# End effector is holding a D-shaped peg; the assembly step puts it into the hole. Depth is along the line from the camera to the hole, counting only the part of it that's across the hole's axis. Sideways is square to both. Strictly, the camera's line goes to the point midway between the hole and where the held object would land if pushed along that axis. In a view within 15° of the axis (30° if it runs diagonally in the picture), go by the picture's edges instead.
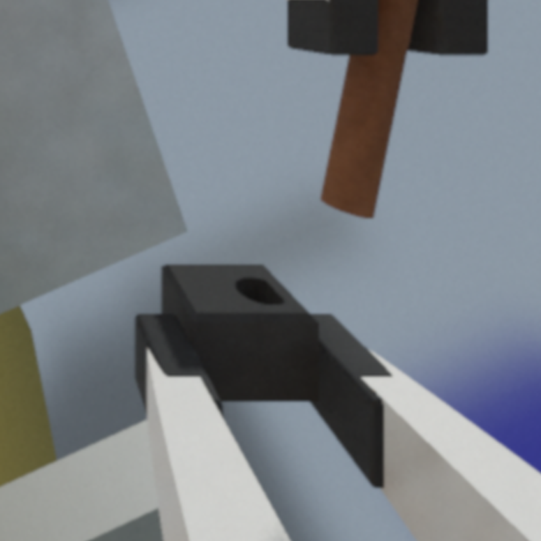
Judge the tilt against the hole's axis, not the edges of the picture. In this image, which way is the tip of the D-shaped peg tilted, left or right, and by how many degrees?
Left, 10 degrees
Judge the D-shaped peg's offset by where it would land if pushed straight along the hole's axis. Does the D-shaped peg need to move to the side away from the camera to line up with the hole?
Yes
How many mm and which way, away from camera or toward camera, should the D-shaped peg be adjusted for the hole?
3.1 mm away from the camera.
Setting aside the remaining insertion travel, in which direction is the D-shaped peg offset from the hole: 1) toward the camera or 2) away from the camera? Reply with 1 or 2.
1
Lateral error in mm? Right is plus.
15.4 mm
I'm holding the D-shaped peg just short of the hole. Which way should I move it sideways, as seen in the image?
Left.
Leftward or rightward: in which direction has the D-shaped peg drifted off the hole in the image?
Rightward
